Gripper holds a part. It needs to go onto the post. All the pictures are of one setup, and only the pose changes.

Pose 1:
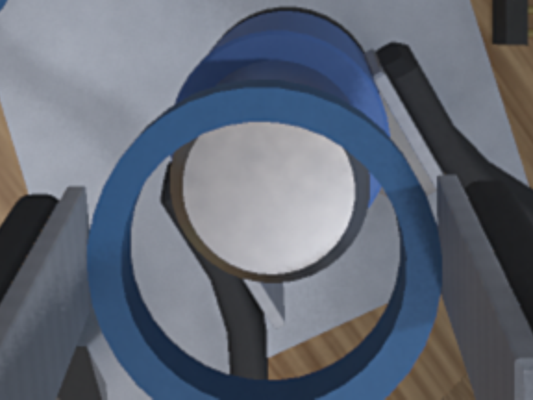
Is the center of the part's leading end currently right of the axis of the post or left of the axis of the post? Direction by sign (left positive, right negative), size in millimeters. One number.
-0.8
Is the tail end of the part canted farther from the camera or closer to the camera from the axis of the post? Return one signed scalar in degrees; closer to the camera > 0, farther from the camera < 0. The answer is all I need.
1.7
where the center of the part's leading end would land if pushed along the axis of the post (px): (268, 219)

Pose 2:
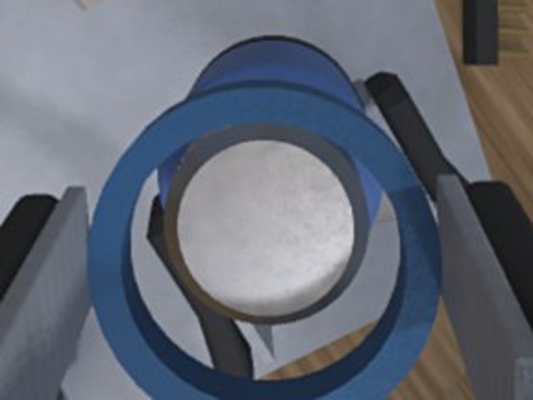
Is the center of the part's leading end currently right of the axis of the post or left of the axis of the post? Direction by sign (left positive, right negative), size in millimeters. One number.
0.0
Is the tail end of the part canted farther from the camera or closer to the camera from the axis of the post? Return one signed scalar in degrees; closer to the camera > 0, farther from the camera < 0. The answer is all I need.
0.0
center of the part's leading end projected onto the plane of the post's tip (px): (265, 228)

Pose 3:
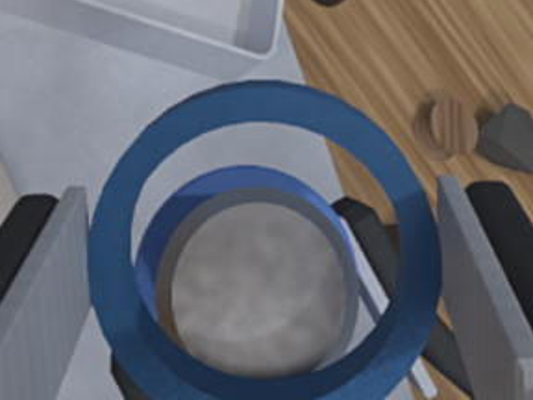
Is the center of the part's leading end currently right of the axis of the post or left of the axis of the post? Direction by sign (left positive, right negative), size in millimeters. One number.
0.1
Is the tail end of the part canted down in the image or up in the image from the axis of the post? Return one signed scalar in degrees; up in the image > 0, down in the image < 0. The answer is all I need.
-18.4
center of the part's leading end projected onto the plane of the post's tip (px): (257, 244)

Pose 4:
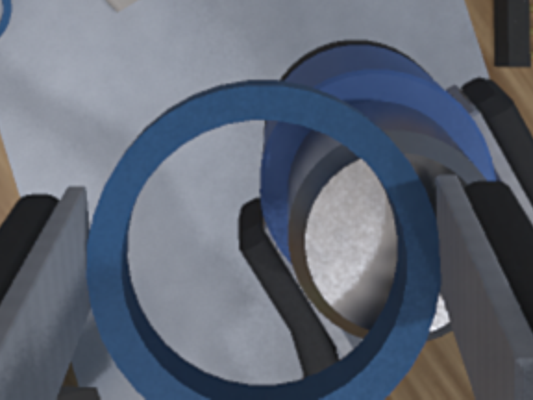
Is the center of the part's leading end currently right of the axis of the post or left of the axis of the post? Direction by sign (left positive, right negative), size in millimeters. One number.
14.9
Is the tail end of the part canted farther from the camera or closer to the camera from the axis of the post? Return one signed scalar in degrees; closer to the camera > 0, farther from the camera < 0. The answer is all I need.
2.1
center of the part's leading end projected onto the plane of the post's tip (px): (263, 239)

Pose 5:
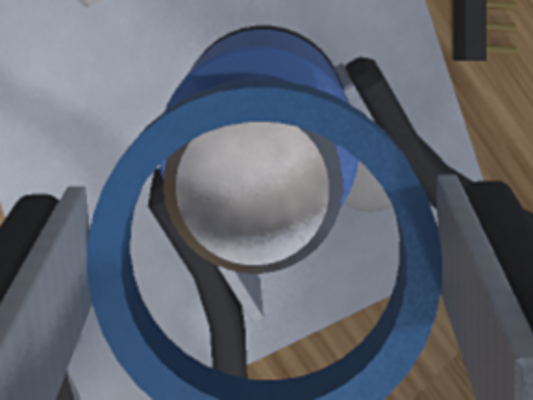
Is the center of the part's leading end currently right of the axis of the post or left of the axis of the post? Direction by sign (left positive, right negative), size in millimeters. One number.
-2.2
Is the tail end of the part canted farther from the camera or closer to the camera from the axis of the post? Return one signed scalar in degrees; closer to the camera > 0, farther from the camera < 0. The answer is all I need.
0.0
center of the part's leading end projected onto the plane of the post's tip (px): (267, 192)

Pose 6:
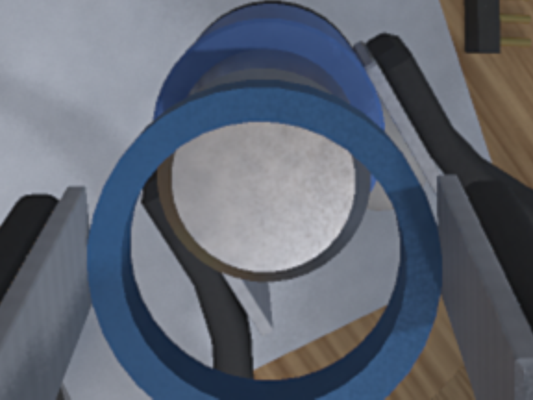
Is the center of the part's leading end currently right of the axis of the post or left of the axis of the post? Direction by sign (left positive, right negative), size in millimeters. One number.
-0.8
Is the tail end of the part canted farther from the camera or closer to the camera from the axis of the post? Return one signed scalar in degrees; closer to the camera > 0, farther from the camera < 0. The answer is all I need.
0.0
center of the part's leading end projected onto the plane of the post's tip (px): (264, 240)

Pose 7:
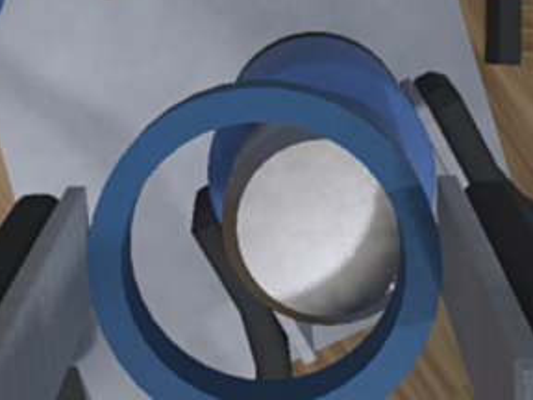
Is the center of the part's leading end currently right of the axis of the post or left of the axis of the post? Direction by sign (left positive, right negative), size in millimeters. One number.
6.9
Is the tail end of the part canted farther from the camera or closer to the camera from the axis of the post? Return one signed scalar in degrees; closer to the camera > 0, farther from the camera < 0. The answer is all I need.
0.5
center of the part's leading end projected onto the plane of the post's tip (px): (265, 228)

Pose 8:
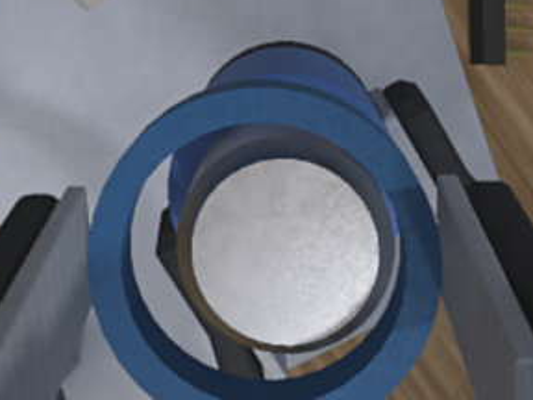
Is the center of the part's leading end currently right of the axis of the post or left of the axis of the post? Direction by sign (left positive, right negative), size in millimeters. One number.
2.3
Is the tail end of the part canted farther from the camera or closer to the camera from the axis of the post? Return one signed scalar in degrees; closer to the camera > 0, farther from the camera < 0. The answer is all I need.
0.0
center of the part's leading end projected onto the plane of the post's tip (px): (263, 245)
